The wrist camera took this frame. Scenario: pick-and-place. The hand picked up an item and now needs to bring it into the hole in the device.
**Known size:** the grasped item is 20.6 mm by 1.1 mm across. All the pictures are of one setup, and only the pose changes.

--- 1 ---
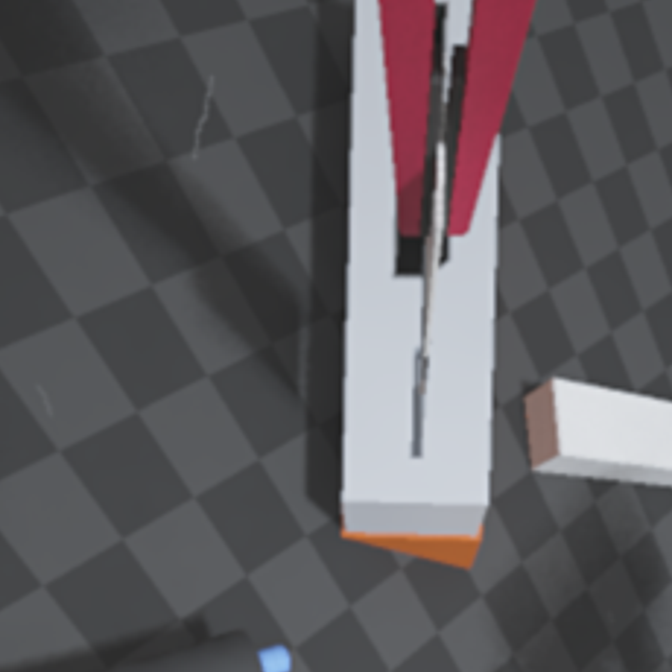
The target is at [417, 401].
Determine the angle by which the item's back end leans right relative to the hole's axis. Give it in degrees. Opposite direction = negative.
0

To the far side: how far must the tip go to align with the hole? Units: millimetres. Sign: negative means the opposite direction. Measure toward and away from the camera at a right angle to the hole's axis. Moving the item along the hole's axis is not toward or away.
0.0

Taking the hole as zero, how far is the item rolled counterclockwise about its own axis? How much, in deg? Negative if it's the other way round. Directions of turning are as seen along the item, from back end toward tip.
0

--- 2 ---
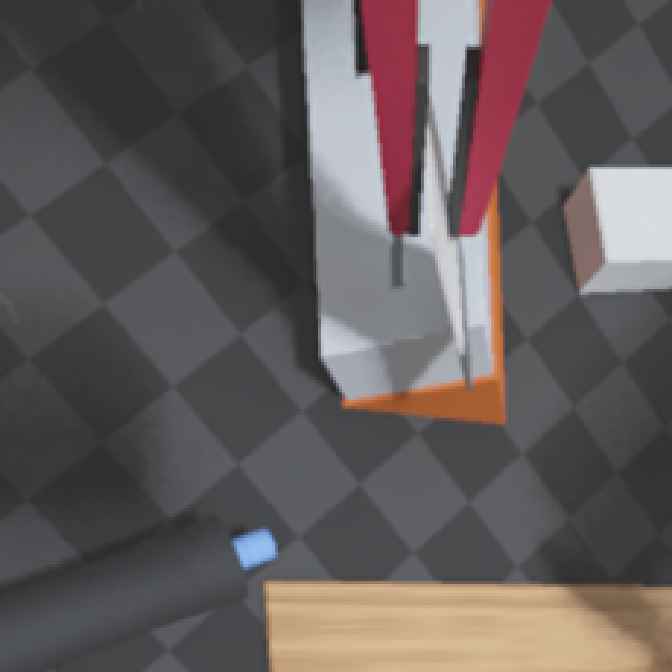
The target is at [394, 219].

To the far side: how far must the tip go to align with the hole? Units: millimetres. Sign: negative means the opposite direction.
22.6

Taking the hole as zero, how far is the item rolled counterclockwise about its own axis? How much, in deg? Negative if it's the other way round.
2

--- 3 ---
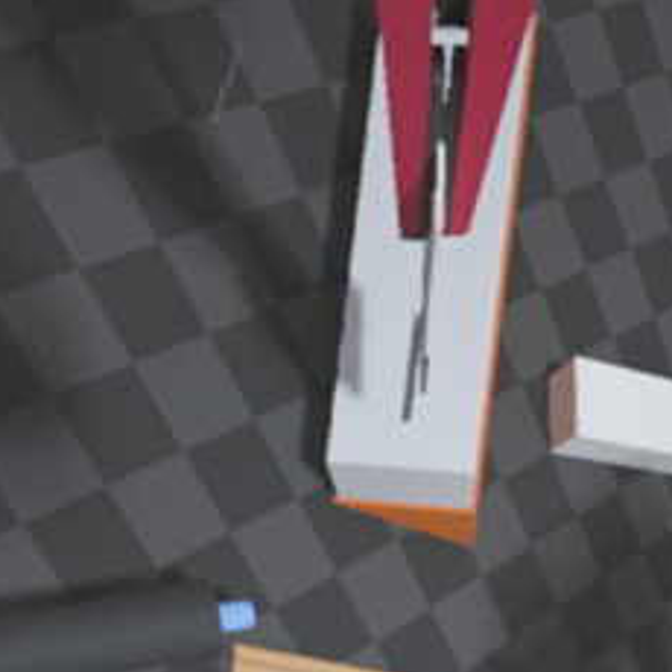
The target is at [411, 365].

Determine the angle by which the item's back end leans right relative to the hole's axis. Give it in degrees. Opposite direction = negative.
6

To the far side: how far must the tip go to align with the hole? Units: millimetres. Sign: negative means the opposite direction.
6.5

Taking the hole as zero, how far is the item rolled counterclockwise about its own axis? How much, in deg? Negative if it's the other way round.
6

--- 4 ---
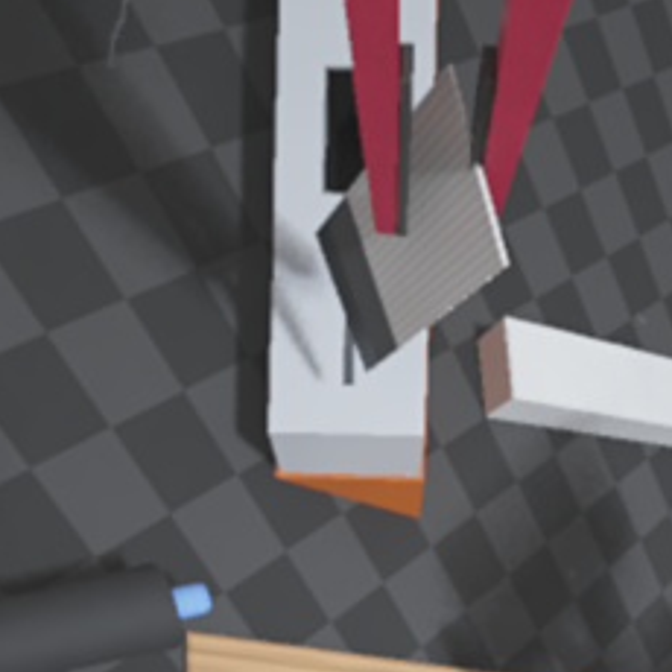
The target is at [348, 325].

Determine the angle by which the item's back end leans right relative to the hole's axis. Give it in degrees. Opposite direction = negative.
31

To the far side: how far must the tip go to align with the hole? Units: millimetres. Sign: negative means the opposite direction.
7.0

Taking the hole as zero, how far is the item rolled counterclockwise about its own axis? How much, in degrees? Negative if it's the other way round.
31

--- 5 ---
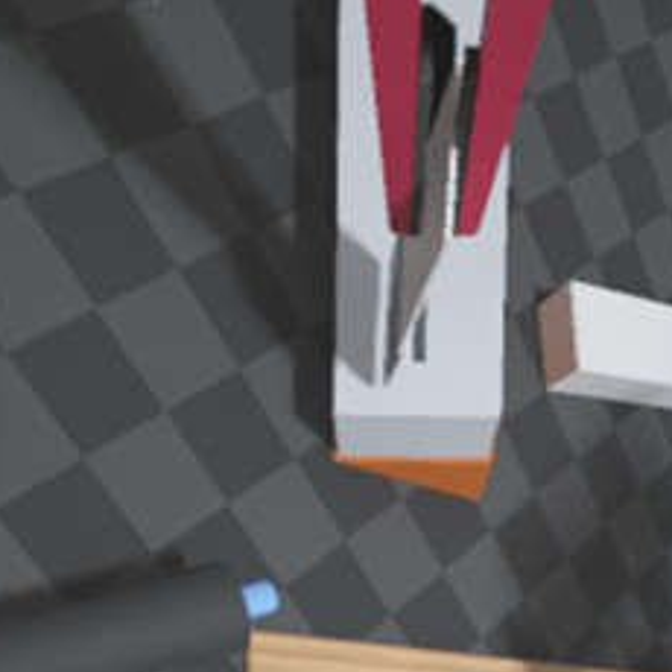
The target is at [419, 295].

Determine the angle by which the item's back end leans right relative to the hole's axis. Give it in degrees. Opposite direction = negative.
13

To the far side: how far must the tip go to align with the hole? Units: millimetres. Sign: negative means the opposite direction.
6.6

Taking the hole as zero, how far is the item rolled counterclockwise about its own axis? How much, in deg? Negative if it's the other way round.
-2

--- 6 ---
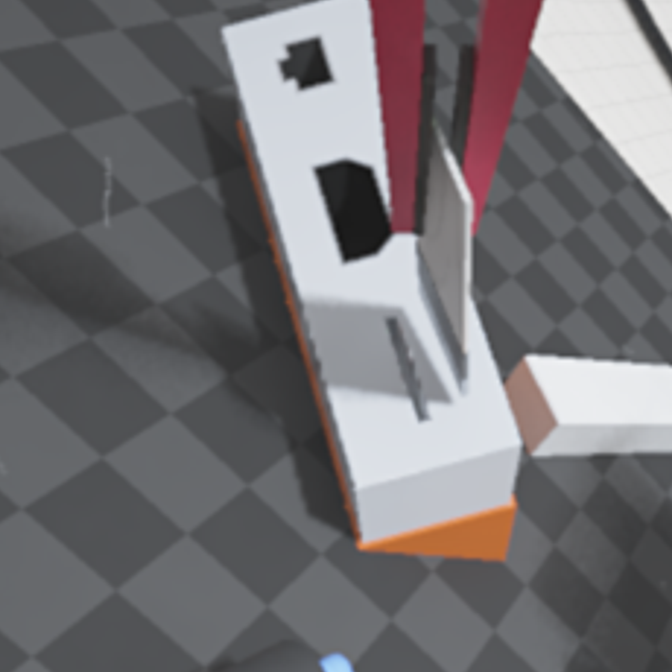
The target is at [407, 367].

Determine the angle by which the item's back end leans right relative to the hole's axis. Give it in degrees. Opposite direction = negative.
-3

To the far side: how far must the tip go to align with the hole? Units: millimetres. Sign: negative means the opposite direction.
-1.6

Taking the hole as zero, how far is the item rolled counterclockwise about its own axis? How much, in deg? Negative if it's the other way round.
5

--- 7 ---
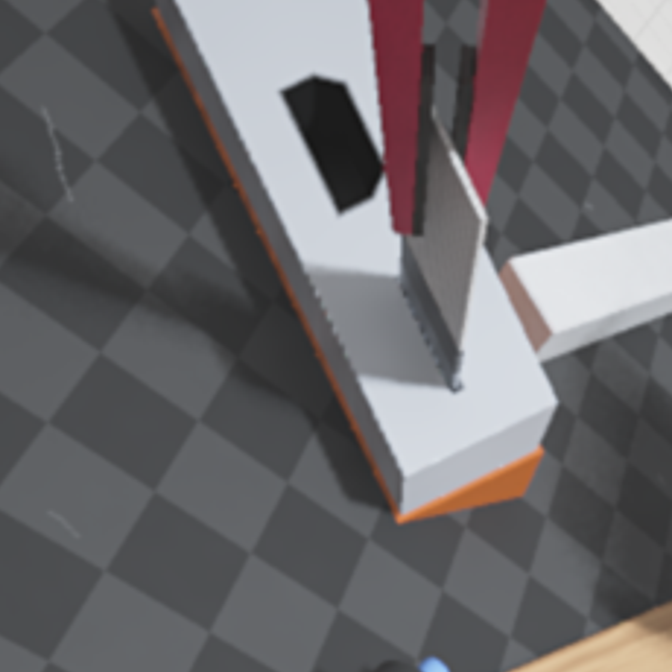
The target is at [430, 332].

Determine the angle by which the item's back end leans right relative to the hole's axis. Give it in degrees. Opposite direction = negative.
0

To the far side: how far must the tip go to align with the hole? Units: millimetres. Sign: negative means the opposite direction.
0.1

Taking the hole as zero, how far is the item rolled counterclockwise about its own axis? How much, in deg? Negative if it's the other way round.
0

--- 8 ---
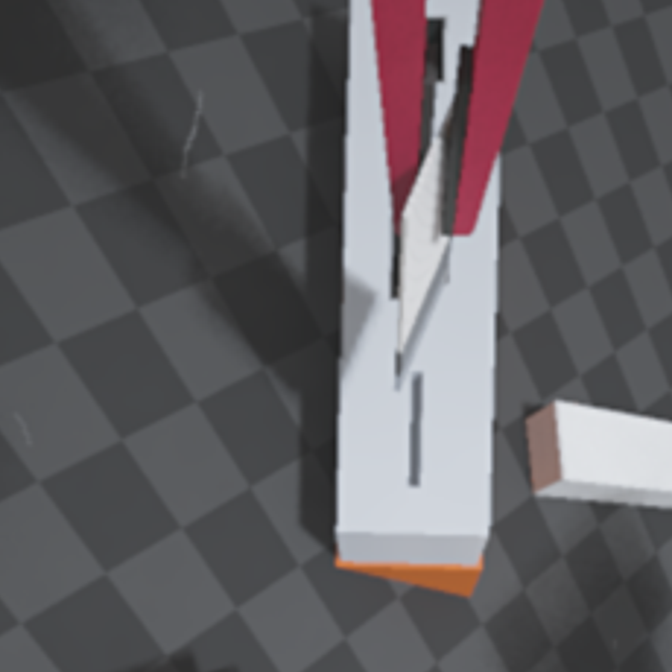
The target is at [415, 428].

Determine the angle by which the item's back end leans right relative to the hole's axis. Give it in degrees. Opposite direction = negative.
0

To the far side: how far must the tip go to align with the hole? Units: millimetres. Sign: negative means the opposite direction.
-7.9

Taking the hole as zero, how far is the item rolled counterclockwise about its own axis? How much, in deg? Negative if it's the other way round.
-21
